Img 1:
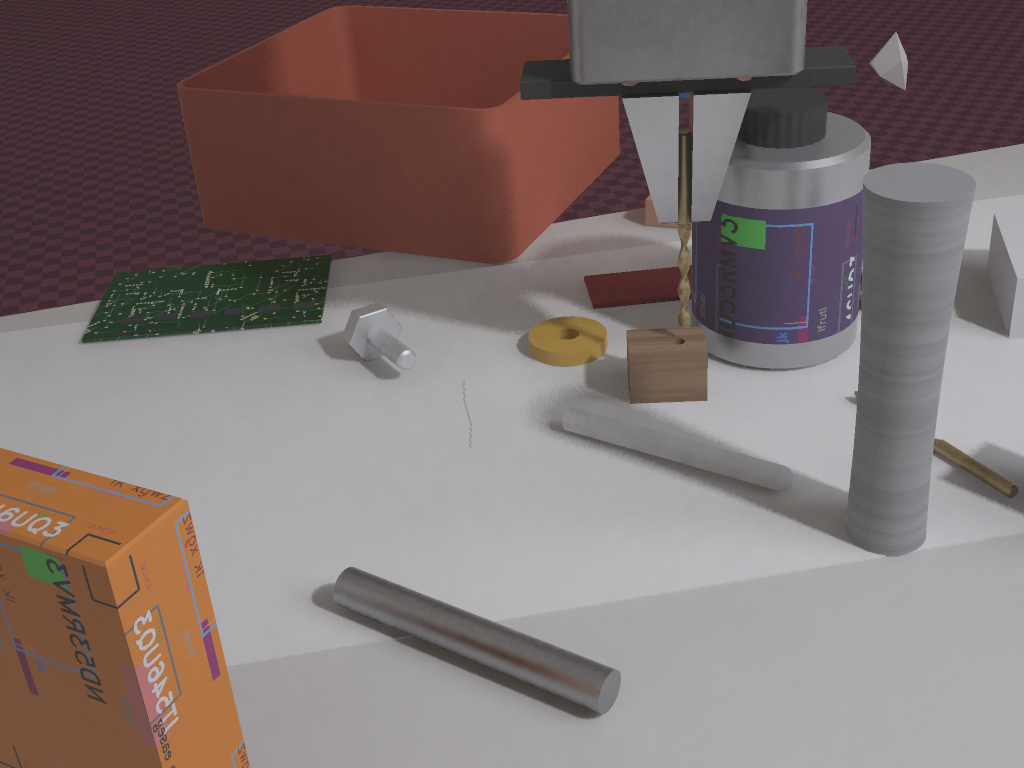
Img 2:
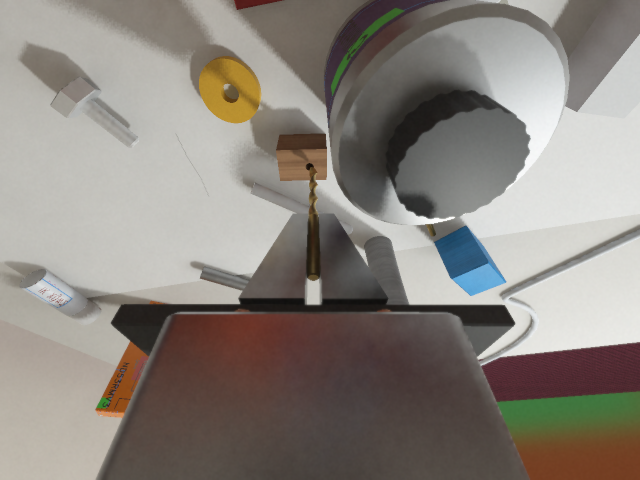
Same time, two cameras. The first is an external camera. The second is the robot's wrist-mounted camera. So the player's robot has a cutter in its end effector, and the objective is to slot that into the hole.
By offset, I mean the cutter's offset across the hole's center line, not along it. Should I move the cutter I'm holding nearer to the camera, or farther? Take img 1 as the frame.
I should move it nearer.

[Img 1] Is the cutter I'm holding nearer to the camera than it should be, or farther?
It's farther than it should be.

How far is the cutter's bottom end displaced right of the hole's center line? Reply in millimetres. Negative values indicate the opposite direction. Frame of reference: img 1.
+2.0

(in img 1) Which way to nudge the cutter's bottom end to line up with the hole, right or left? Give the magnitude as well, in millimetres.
Left, 2.0 mm

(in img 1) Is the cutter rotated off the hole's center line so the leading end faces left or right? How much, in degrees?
0°

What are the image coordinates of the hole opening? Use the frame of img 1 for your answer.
(678, 341)

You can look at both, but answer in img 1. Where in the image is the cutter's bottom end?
(683, 325)

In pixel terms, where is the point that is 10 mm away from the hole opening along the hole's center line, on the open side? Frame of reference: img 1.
(678, 315)

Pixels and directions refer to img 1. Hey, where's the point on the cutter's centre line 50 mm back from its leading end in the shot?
(684, 189)

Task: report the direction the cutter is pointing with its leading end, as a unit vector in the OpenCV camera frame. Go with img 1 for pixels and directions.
[0.07, 0.86, 0.50]

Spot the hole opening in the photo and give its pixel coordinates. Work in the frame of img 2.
(309, 166)

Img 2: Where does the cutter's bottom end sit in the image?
(313, 169)

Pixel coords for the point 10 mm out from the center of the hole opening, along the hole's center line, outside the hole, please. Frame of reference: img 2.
(309, 176)

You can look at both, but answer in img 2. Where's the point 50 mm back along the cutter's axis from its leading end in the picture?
(313, 237)

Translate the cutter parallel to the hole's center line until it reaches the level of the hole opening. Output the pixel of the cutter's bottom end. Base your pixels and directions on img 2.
(313, 164)

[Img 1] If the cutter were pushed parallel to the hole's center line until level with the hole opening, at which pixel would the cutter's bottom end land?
(683, 339)
